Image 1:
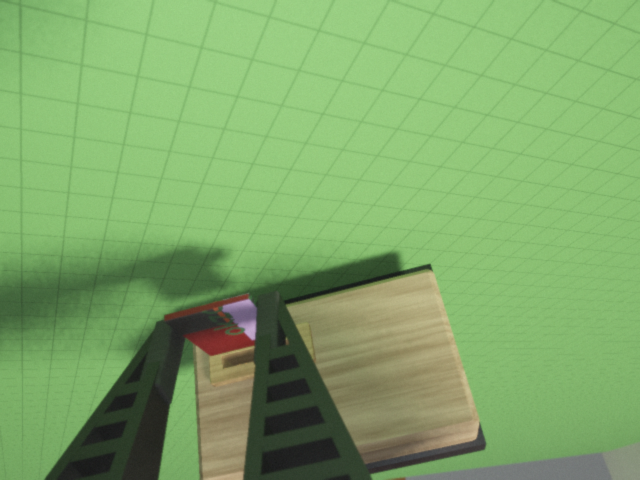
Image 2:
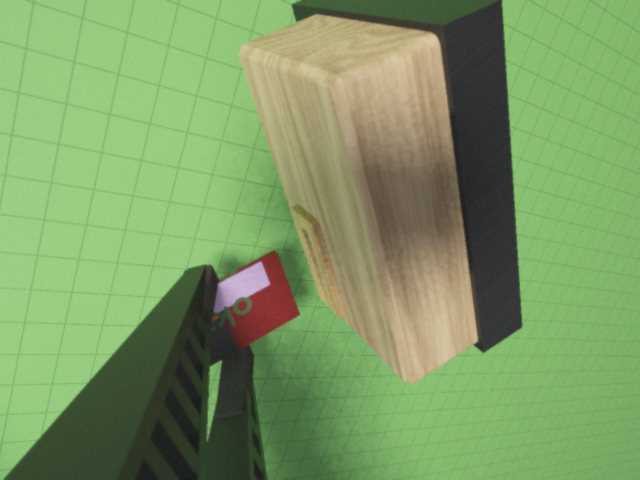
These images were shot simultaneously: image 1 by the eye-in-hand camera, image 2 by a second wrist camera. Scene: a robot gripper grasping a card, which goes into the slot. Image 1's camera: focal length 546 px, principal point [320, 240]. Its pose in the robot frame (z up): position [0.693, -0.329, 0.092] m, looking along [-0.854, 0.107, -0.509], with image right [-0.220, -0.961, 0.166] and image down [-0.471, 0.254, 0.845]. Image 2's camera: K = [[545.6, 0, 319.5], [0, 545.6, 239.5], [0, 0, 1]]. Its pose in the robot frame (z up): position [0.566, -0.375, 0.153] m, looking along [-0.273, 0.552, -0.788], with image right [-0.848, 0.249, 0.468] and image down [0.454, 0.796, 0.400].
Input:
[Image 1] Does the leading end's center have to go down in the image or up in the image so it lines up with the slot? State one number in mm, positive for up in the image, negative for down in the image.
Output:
0.2
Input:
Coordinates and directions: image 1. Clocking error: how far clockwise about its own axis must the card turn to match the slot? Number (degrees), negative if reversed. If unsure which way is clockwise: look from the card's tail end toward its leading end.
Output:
0
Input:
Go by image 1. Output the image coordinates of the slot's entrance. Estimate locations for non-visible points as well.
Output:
[259, 353]
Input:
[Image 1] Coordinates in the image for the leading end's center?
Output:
[246, 344]
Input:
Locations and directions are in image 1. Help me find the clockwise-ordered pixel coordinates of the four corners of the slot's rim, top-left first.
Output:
[221, 355], [296, 337], [298, 350], [222, 368]
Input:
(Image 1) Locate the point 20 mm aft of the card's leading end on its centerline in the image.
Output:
[223, 322]
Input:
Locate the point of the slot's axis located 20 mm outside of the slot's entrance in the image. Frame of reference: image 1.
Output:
[238, 333]
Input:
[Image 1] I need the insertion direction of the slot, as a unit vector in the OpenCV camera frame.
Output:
[0.22, 0.47, 0.85]
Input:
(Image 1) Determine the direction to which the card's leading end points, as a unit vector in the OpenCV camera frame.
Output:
[0.22, 0.47, 0.85]
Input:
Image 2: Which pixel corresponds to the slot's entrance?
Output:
[315, 265]
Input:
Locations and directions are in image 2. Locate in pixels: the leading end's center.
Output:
[288, 283]
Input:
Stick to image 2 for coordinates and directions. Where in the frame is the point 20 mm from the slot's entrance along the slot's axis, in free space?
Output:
[255, 297]
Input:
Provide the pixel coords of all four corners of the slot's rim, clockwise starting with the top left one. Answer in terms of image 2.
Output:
[300, 226], [307, 232], [329, 301], [323, 294]
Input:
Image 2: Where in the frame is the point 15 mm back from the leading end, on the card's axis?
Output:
[242, 308]
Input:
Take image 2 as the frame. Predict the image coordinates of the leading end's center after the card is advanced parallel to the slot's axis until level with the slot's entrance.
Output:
[316, 267]
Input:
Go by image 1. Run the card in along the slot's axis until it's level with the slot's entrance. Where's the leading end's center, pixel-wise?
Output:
[256, 353]
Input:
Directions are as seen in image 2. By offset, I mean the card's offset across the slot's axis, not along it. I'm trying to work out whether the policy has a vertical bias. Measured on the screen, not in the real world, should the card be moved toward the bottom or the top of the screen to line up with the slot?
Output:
Top
